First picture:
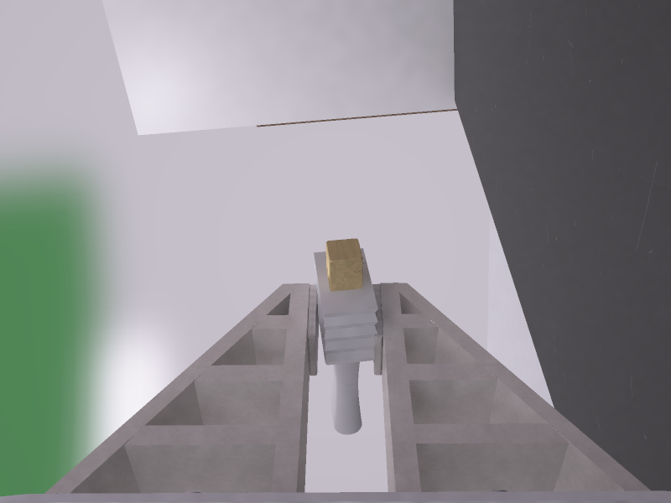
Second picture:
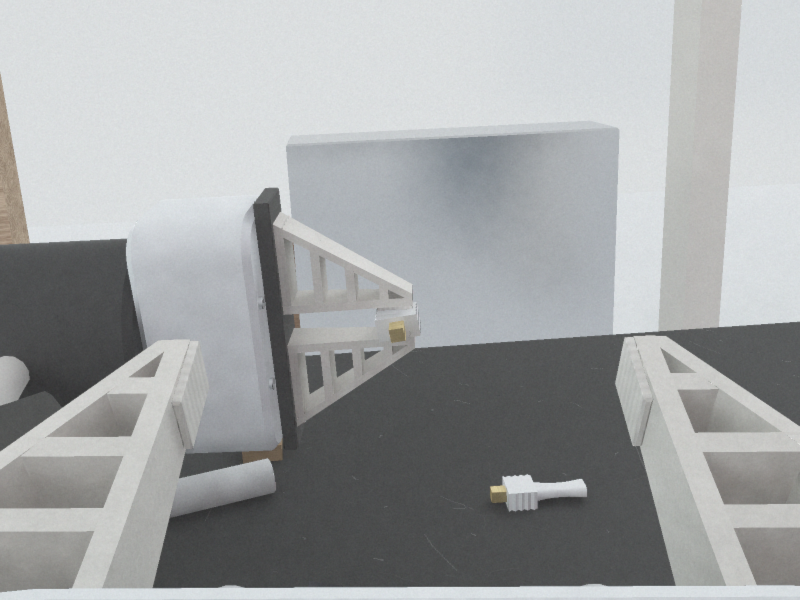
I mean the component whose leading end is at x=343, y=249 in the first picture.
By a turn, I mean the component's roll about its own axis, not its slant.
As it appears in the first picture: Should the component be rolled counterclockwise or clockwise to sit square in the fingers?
clockwise
